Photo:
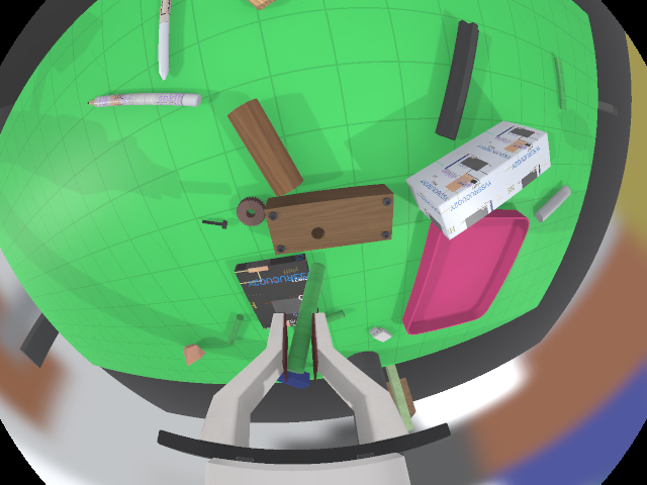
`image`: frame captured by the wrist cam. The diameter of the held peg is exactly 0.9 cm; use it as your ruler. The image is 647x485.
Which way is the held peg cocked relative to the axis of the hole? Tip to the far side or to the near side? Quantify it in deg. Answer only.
near side, 14 degrees

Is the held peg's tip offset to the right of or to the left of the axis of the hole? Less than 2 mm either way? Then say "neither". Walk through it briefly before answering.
Tip at [318, 266], hole at [318, 233]
Gap along the axis ≈ 39.9 mm
Pushed straight in, it lands at [314, 233]
Its miss has a component of 3.6 px left
Scale that way ≈ 1.35 px/mm
Offset = 3.6 / 1.35 = 2.7 mm
Final answer: left

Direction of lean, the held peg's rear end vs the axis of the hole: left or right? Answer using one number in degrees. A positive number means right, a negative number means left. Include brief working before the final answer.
Tip at [318, 266]
50 mm back along its center line: [299, 347]
If it were straight, that would be at [326, 337]
The difference has a component of 29.1 px left
At about 2.15 px/mm, that's 29.1 / 2.15 = 13.5 mm
Its rear end leans asin(13.5 / 50) = 16° that way, so its tip points right
Final answer: -16

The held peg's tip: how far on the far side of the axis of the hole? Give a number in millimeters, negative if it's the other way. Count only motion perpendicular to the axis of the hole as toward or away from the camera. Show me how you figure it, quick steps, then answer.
Tip at [318, 266], hole at [318, 233]
Gap along the axis ≈ 39.9 mm
Pushed straight in, it lands at [314, 233]
Its miss has a component of 0.7 px to the near side
Scale that way ≈ 1.16 px/mm
Offset = 0.7 / 1.16 = 0.6 mm
Final answer: -0.6
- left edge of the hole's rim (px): [311, 234]
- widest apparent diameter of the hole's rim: 14 px
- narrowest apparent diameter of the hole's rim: 12 px
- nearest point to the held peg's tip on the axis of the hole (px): [322, 267]
